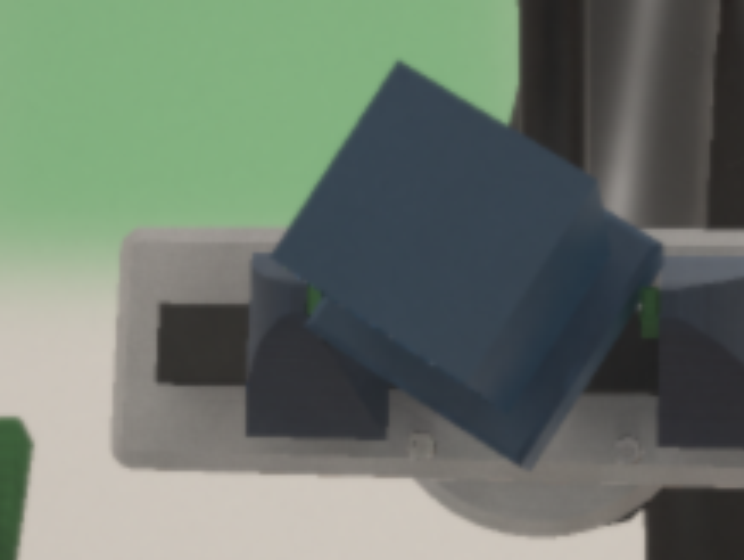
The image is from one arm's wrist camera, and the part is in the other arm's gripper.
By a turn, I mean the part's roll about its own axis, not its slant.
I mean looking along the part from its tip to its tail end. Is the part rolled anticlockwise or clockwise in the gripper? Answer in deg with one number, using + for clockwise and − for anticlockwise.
31.4
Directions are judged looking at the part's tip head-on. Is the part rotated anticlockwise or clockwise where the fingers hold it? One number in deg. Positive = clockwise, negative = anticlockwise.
31.4
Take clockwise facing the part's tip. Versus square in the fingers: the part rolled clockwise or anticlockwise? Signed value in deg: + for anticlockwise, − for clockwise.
-31.4
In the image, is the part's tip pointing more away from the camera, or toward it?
Toward
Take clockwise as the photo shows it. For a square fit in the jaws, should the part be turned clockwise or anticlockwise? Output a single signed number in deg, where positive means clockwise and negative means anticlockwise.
-31.4
